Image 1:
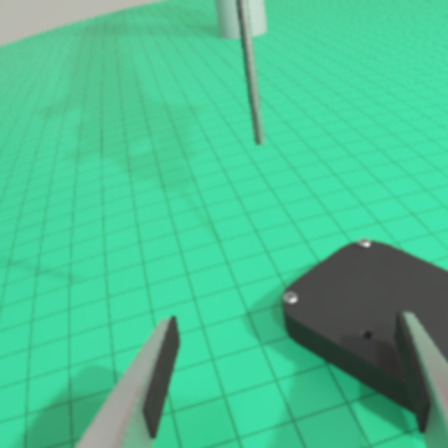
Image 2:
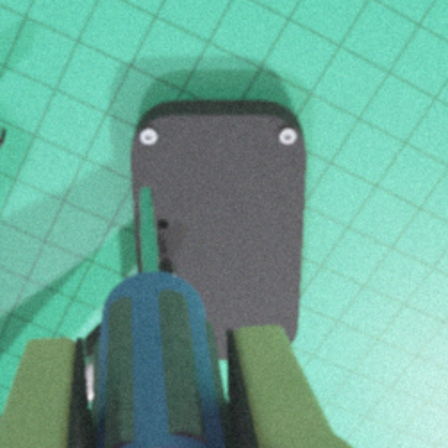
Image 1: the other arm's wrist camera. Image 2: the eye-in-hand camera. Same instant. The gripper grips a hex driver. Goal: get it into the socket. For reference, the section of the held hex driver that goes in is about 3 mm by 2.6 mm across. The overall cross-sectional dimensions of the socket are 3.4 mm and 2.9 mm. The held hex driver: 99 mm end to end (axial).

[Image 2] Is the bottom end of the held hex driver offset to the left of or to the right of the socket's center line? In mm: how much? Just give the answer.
Left, 5.0 mm

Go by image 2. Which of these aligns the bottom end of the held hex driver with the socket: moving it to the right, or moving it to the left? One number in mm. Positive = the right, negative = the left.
+5.0

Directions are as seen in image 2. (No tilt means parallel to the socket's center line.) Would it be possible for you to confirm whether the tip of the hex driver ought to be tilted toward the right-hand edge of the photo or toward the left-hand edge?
It ought to be tilted toward the right-hand edge.

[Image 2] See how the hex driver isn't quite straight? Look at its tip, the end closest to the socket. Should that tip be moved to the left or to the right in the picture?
Right

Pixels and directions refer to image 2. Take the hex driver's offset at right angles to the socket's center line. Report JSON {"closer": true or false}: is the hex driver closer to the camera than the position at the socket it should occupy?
{"closer": true}

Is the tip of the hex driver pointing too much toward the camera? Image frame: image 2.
No

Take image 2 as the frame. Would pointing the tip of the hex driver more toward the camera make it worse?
No

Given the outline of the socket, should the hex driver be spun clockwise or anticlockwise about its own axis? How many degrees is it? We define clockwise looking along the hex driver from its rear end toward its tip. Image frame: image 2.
Hard to tell from this view: somewhere between 20° clockwise and 25° anticlockwise. I'd look again from closer, or from another side.

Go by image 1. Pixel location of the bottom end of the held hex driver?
(259, 144)

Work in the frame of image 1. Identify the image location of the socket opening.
(367, 334)

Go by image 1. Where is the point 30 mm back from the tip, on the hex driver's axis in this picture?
(245, 34)

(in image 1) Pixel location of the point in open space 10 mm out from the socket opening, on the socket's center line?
(367, 307)

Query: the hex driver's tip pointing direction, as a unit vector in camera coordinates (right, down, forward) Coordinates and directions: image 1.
[0.09, 0.83, 0.54]

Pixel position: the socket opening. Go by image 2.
(162, 224)

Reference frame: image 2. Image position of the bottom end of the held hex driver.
(146, 192)

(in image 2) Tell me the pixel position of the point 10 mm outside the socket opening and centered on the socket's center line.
(160, 243)

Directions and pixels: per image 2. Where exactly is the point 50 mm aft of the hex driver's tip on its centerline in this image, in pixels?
(152, 307)

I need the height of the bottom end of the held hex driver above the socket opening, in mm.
47.9 mm

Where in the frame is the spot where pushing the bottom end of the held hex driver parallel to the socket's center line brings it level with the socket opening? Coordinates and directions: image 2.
(162, 104)

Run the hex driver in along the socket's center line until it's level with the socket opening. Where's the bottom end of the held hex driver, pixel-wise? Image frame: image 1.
(278, 282)

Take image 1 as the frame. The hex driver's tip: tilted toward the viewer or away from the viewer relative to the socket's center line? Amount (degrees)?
Toward, 10°

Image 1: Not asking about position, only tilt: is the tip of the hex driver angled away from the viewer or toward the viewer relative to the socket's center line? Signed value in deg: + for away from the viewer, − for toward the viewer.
-10
